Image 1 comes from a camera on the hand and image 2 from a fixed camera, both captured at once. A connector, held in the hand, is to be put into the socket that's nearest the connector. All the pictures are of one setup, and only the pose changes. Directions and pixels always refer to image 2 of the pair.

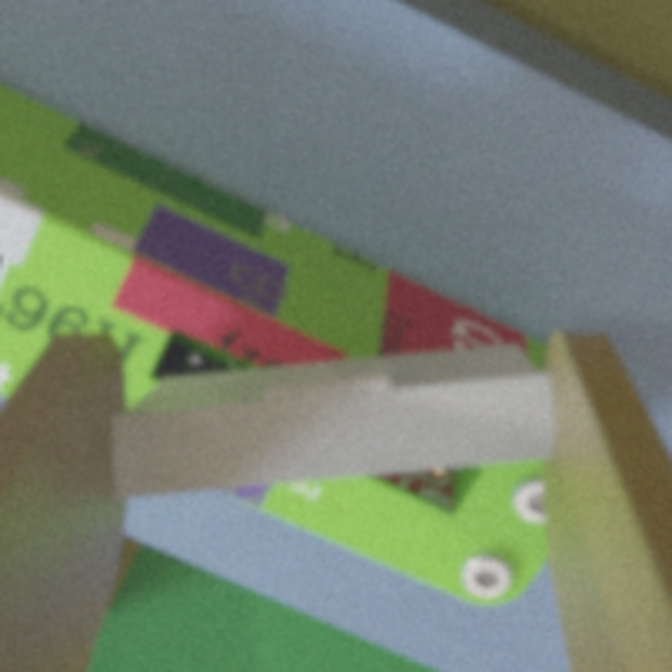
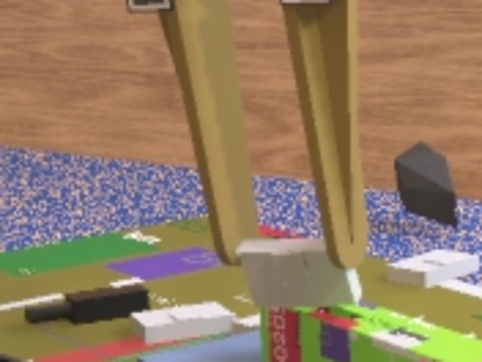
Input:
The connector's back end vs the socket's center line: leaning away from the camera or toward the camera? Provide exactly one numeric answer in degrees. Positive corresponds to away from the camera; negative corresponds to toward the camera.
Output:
-19
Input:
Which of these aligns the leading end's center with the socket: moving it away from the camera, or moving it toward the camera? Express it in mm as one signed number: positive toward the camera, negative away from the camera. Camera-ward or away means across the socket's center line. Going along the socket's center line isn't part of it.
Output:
-3.8
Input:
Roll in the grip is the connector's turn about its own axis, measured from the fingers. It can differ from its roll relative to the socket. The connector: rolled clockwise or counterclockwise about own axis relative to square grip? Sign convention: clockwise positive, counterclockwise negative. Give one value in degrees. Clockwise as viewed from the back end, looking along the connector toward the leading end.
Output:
-6
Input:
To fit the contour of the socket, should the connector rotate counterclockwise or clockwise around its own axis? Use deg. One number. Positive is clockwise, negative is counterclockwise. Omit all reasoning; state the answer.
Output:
33
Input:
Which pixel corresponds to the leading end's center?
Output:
(308, 301)
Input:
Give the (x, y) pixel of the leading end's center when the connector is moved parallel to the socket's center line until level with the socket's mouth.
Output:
(309, 310)
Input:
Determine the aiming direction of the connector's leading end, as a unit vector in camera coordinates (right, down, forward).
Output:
[0.24, 0.85, 0.47]
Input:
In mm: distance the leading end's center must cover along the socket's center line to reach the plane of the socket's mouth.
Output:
3.3 mm

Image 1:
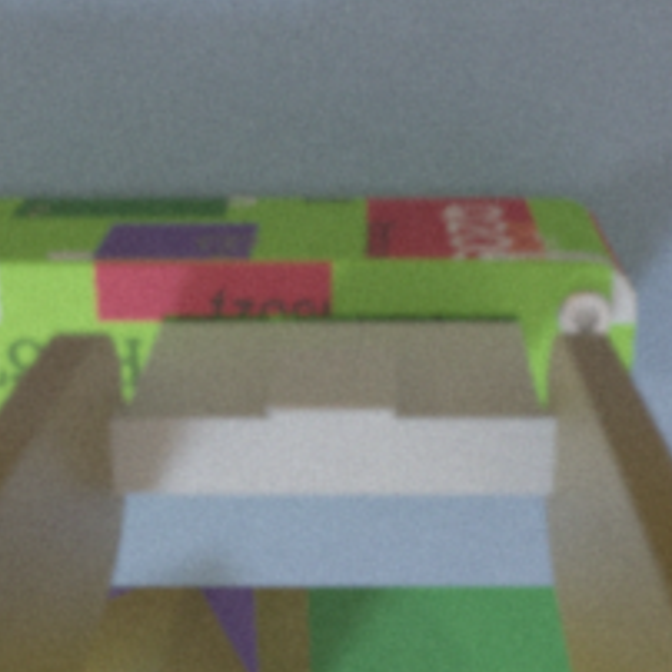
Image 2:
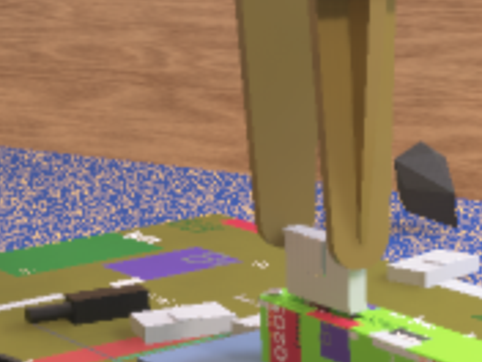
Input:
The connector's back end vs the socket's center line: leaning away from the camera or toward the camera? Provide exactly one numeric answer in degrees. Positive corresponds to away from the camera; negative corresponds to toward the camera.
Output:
0
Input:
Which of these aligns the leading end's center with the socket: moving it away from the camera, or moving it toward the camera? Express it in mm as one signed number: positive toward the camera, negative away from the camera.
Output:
0.0
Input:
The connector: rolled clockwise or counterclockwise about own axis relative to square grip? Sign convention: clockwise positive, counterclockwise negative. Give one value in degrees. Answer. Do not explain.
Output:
0
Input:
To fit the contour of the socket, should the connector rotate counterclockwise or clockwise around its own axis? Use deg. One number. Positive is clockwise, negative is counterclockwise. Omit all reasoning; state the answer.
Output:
0
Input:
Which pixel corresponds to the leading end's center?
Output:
(325, 302)
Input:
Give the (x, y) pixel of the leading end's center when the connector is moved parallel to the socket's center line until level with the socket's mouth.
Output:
(326, 307)
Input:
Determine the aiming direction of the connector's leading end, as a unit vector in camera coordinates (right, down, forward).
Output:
[0.03, 0.99, 0.16]
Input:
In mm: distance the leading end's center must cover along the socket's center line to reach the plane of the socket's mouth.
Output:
1.8 mm

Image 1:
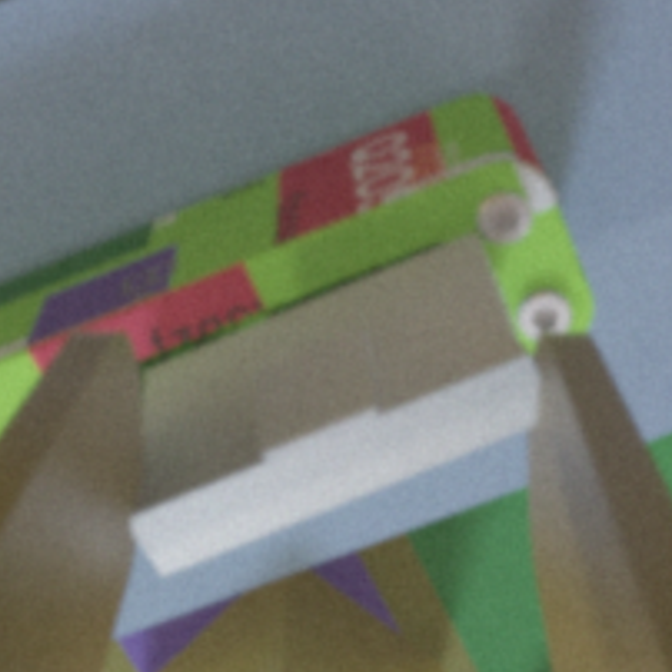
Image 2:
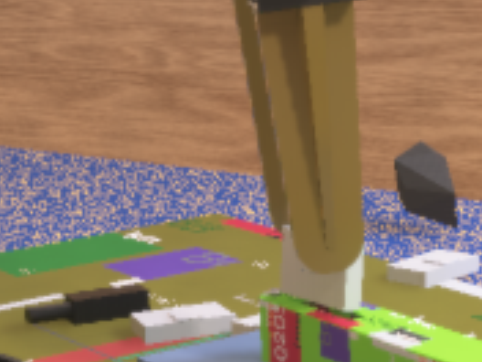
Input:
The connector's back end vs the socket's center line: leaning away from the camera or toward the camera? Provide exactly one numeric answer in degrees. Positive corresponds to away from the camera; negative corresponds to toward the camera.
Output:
5
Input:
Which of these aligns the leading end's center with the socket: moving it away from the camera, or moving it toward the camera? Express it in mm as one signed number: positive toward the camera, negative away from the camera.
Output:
3.1
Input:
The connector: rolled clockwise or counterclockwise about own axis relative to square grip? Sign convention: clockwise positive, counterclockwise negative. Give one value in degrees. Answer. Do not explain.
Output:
-23
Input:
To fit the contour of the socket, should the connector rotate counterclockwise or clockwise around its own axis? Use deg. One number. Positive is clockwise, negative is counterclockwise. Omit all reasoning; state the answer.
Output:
1
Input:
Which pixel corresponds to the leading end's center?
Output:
(319, 301)
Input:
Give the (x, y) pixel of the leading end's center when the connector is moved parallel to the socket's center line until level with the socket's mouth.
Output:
(319, 305)
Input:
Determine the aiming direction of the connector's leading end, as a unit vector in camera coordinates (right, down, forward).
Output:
[-0.06, 1.00, 0.08]
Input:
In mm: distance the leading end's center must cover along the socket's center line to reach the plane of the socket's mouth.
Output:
1.2 mm

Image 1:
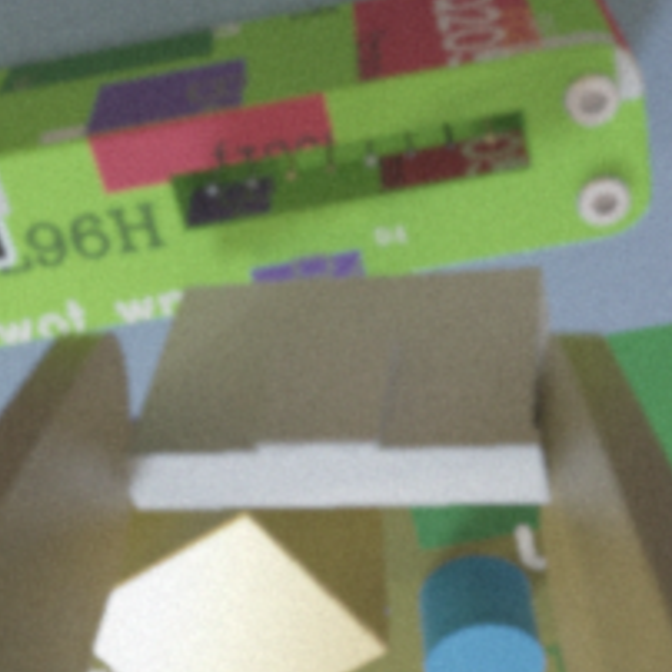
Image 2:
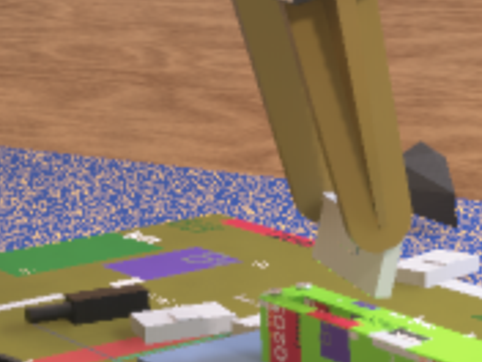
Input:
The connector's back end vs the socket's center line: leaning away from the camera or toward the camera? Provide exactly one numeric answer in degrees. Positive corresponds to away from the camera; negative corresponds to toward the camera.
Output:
-5
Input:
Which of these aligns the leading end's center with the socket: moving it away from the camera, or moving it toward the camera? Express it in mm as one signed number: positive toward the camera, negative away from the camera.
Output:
5.0
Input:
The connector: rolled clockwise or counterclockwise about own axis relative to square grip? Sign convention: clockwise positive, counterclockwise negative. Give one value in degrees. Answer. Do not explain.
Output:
-12
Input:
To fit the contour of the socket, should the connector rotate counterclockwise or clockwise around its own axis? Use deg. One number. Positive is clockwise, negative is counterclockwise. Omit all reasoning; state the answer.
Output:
1
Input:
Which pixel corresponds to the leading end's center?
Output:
(350, 277)
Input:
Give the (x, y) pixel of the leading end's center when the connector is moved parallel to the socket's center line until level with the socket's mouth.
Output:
(350, 302)
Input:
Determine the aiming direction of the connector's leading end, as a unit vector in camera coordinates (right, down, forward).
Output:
[-0.21, 0.95, 0.24]
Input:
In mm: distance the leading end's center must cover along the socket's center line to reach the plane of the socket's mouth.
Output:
8.8 mm

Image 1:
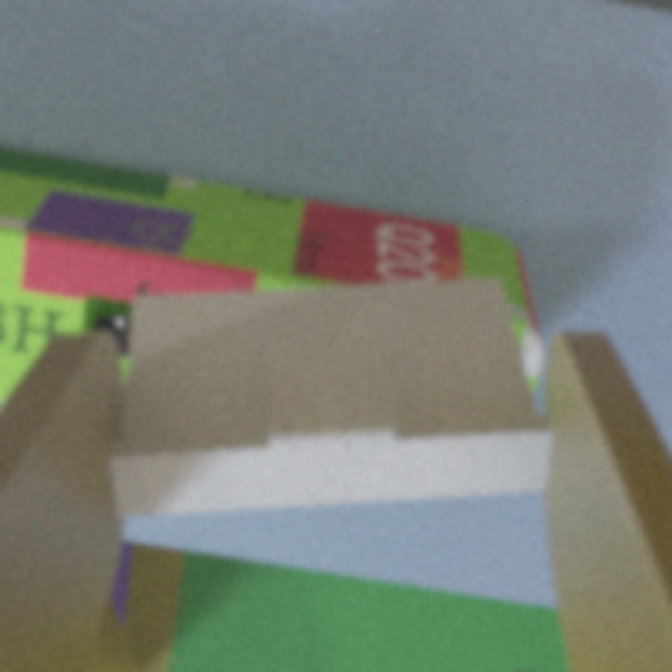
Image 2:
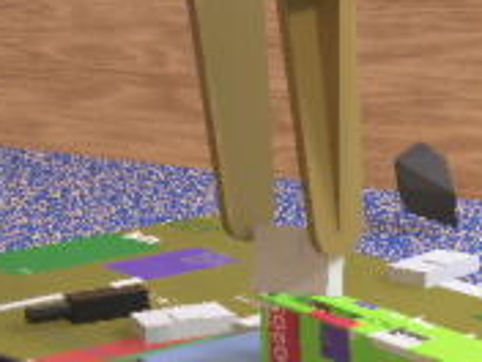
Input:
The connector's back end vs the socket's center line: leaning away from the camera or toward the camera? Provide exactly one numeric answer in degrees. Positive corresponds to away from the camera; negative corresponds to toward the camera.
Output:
13
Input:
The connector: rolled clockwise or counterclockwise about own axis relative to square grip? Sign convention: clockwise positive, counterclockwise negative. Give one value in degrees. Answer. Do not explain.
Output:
0
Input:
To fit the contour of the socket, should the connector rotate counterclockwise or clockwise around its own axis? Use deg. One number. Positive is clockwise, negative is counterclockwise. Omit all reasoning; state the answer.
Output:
10
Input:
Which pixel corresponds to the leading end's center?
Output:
(295, 294)
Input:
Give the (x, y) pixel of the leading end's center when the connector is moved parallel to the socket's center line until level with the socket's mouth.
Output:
(295, 308)
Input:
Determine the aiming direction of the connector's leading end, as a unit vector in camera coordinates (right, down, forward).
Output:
[-0.05, 1.00, -0.07]
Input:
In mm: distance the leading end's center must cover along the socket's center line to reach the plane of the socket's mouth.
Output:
4.8 mm
